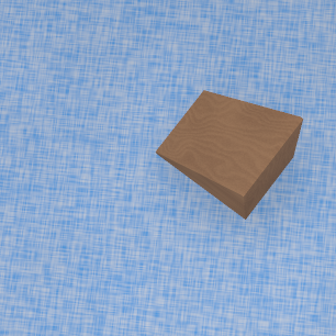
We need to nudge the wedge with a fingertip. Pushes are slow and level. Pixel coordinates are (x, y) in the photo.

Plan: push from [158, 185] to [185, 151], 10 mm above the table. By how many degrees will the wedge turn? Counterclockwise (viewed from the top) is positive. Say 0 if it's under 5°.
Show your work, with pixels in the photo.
In the photo, it goes mostly up.
The center of mass is at [236, 154]. Projected to the push's height, it's at [237, 158].
The push's line passes left of the center of mass.
Pushing up, left of the center of mass, turns it clockwise.
Answer: -21
